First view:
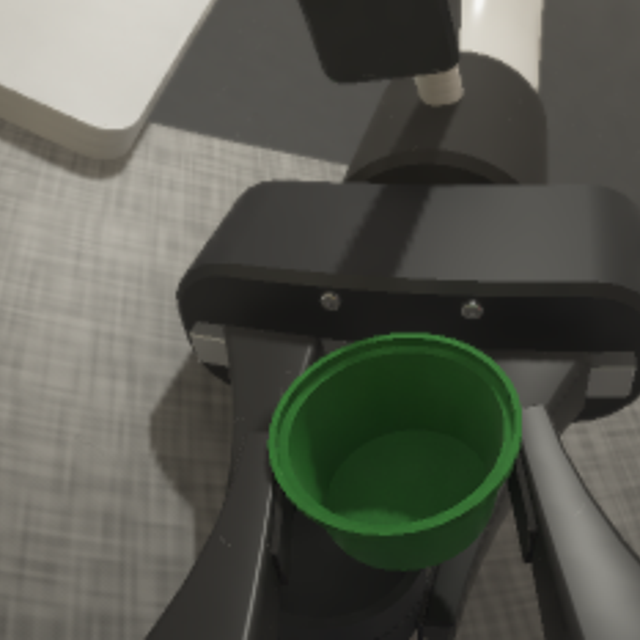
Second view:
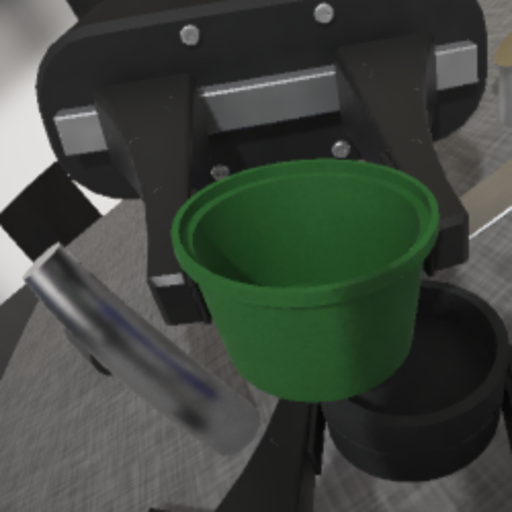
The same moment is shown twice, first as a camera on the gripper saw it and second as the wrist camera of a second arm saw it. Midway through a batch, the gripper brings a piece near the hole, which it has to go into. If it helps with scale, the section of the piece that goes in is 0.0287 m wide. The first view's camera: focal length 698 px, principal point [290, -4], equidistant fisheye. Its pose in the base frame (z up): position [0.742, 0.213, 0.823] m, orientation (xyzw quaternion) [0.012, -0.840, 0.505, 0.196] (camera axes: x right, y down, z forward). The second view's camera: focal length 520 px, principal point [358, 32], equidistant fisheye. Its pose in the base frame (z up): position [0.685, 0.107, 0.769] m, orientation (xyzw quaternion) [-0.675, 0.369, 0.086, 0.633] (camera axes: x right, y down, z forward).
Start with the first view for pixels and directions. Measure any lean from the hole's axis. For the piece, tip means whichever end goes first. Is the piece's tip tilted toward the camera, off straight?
No.
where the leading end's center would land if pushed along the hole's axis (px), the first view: [410, 528]
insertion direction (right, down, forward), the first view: [0.13, 0.96, 0.25]
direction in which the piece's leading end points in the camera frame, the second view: [0.06, 0.98, 0.17]
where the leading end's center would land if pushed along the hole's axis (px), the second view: [329, 375]
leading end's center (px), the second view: [319, 334]
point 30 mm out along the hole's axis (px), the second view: [399, 214]
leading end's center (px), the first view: [408, 495]
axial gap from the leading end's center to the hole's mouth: 11.3 mm
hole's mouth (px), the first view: [325, 544]
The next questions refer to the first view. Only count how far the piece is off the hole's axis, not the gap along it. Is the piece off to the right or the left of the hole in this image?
The right
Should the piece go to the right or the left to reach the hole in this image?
The left
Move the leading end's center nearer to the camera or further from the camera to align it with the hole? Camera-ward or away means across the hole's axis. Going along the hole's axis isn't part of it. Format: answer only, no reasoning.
nearer
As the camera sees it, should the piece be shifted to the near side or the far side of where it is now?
the near side
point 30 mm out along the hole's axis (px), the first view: [303, 447]
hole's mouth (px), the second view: [408, 345]
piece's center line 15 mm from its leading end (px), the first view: [399, 452]
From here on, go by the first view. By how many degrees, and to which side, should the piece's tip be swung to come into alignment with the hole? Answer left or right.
4.3 degrees, left
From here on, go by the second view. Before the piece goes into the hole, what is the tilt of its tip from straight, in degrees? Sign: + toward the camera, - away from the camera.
+6.2°
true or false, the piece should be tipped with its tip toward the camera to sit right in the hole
false
